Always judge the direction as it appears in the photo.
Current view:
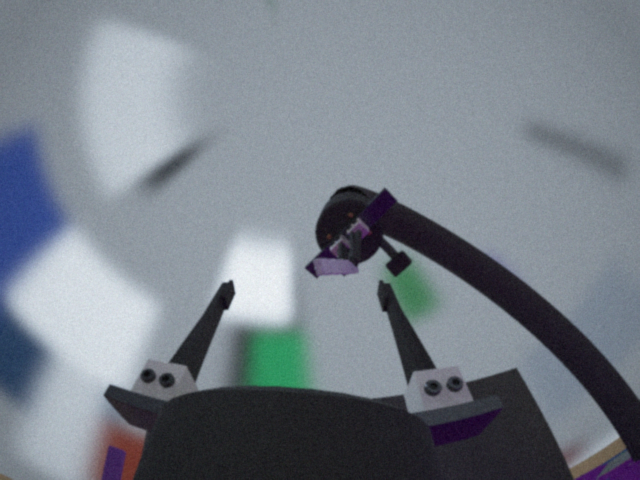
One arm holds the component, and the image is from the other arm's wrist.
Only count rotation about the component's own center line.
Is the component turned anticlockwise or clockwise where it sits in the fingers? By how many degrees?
clockwise, 22°

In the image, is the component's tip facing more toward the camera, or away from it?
toward

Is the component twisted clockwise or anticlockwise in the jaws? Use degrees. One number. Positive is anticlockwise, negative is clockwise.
-22
